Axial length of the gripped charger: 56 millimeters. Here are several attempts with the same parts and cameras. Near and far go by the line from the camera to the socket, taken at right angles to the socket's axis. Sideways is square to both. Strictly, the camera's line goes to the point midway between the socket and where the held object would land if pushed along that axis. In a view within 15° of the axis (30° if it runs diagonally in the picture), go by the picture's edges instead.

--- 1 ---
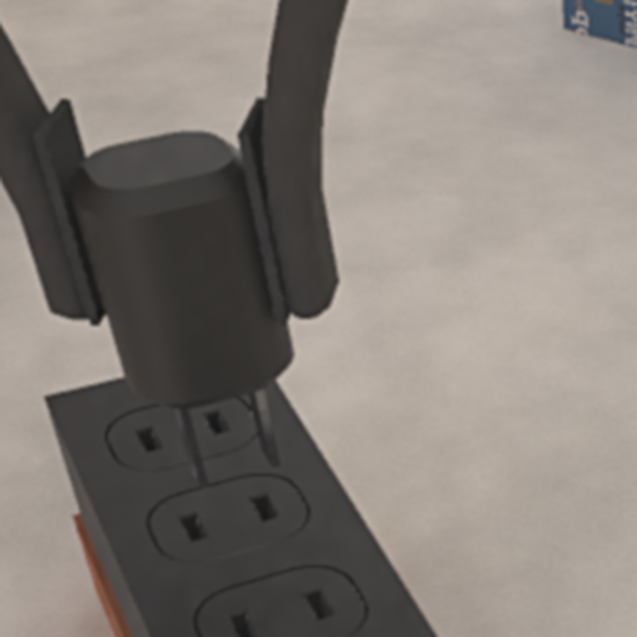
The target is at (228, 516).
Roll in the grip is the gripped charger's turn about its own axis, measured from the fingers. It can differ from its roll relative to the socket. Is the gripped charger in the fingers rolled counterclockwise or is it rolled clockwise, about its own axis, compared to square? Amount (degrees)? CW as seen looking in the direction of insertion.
29 degrees counterclockwise

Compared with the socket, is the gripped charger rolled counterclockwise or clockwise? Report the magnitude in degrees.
1 degree counterclockwise

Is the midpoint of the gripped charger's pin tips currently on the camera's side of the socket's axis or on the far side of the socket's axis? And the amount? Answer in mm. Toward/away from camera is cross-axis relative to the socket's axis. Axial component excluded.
1.6 mm to the far side

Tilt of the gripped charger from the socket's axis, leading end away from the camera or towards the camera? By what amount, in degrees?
2 degrees towards
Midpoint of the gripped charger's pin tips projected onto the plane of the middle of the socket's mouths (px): (244, 508)

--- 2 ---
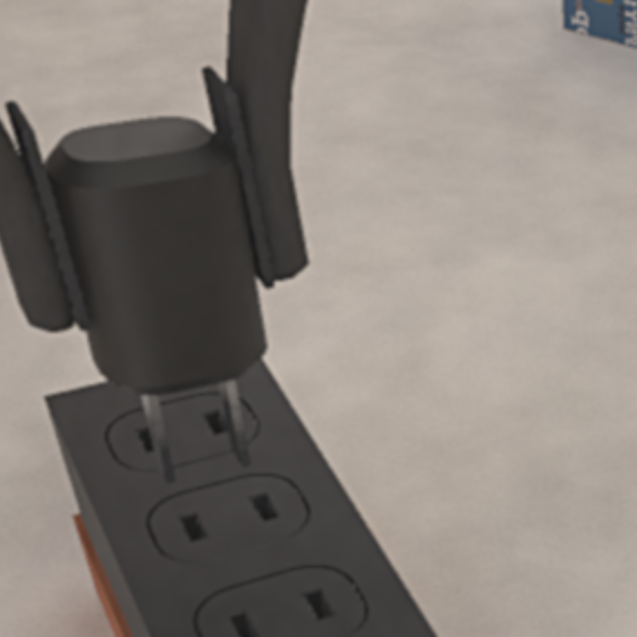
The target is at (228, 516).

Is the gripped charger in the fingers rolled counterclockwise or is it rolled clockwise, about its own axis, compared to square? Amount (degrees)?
0 degrees

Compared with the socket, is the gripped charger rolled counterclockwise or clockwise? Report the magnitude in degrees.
0 degrees

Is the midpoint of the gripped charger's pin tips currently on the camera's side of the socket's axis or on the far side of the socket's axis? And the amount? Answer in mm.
0.7 mm to the camera's side

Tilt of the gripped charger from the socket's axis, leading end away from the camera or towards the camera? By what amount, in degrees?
6 degrees towards
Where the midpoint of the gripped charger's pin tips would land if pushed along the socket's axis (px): (217, 521)

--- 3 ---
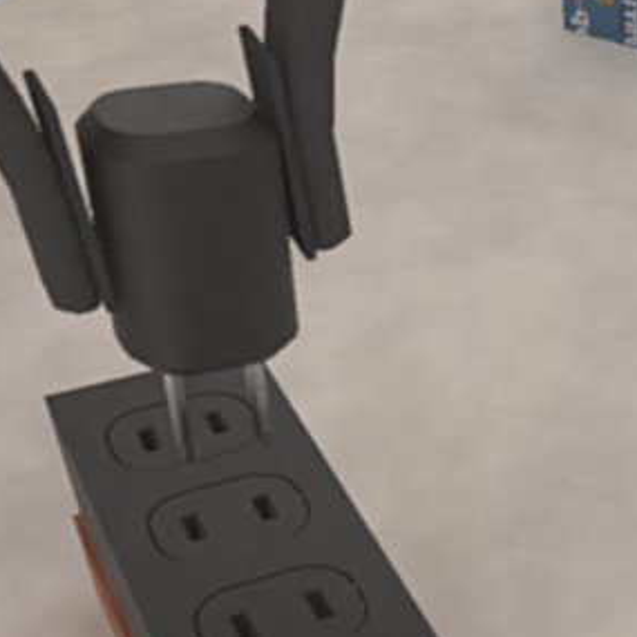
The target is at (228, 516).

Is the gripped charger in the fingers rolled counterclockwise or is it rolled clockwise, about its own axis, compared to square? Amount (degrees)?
0 degrees

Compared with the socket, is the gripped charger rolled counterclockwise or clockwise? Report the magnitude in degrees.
0 degrees

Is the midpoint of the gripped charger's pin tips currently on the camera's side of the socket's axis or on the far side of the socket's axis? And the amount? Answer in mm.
9.7 mm to the camera's side

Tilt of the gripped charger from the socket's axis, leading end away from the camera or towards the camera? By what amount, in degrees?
2 degrees towards
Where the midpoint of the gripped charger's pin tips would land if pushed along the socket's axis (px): (247, 547)

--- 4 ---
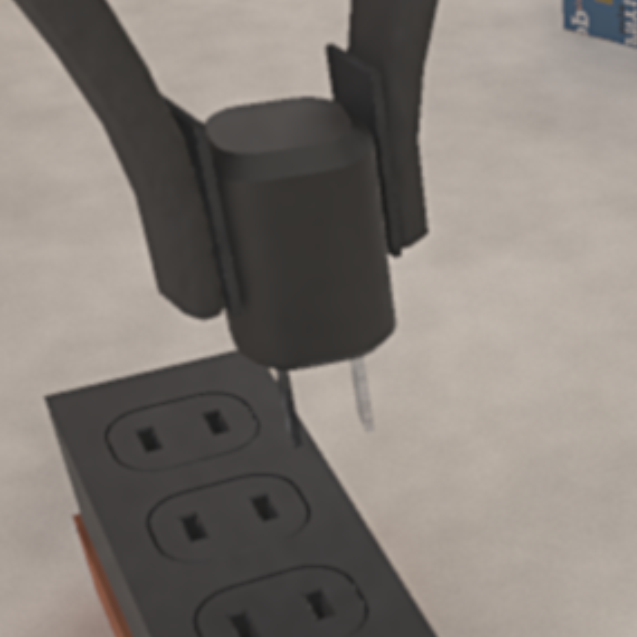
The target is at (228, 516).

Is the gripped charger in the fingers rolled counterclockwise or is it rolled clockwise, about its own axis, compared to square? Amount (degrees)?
18 degrees clockwise

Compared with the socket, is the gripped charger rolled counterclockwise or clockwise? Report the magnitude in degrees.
6 degrees clockwise

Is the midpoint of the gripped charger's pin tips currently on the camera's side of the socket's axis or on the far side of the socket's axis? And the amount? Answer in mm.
4.2 mm to the far side

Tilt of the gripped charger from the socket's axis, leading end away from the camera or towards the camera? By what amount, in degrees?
0 degrees
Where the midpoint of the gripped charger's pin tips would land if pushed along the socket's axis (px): (340, 485)

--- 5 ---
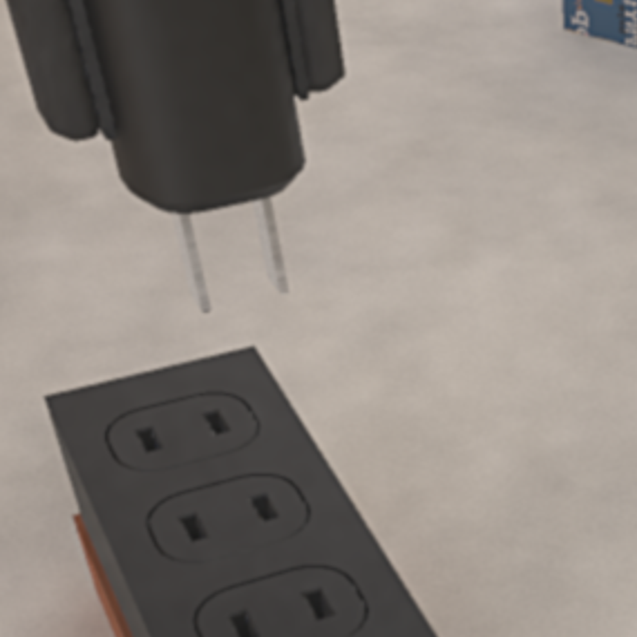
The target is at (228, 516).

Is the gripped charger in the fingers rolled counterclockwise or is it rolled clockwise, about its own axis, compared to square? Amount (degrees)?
0 degrees

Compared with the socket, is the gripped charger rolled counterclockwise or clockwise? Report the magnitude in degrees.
1 degree counterclockwise

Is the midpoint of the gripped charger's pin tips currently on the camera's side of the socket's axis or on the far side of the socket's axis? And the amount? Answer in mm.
1.7 mm to the far side

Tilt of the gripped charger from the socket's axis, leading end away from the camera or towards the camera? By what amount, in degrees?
3 degrees towards
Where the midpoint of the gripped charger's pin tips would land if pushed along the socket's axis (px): (282, 501)

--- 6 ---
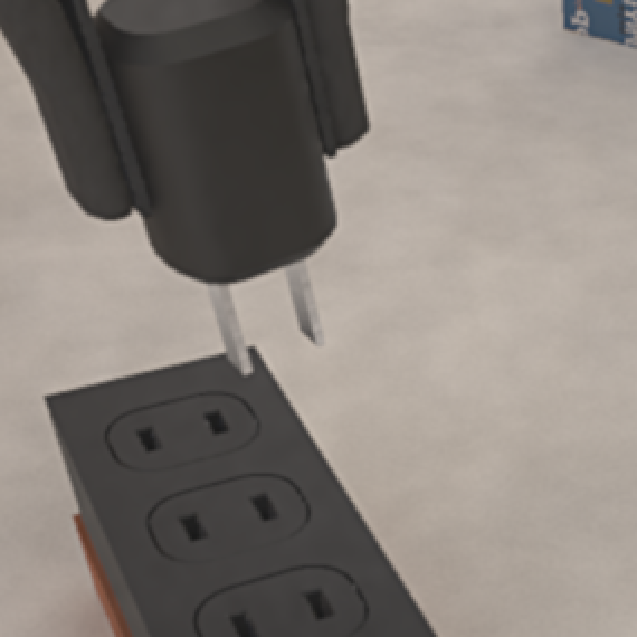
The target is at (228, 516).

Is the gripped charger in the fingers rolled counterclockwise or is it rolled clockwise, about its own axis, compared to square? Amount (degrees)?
2 degrees counterclockwise

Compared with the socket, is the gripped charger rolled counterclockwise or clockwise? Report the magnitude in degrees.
7 degrees counterclockwise

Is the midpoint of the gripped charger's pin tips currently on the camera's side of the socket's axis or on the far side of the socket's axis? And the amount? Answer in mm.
6.6 mm to the camera's side

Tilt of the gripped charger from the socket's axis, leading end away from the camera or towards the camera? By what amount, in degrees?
0 degrees
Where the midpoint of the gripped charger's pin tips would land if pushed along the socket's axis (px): (310, 526)
